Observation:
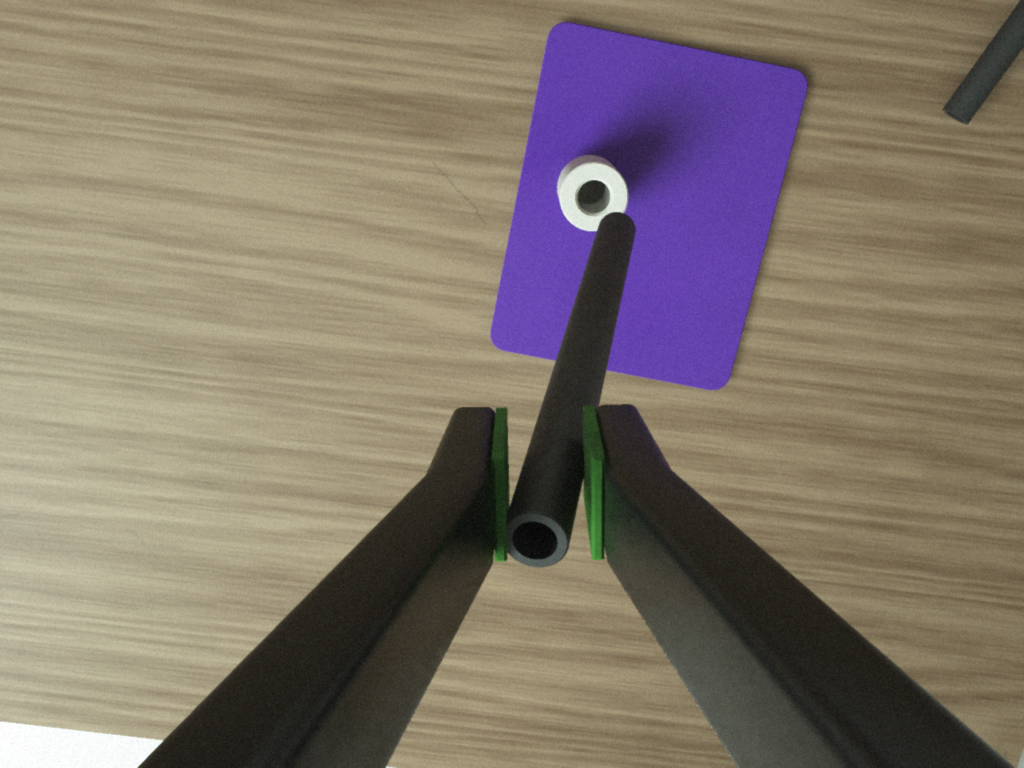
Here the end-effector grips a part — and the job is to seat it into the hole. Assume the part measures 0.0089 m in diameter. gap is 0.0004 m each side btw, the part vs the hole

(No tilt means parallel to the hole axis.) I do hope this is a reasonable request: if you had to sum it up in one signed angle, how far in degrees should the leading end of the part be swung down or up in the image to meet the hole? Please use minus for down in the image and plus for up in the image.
-10°
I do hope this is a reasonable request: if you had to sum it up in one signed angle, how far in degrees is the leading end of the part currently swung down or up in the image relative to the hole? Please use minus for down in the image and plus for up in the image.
+10°
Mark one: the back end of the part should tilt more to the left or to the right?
right
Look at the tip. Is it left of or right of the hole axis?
right
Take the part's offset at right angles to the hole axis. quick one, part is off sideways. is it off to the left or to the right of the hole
to the right
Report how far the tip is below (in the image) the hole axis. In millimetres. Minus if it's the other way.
0
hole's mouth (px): (594, 197)
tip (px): (616, 230)
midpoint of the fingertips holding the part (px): (545, 452)
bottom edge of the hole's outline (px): (593, 213)
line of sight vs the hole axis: 8 degrees
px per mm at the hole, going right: 3.4
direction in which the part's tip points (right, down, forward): [0.17, -0.45, 0.88]
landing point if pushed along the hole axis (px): (599, 198)
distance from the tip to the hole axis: 2 mm
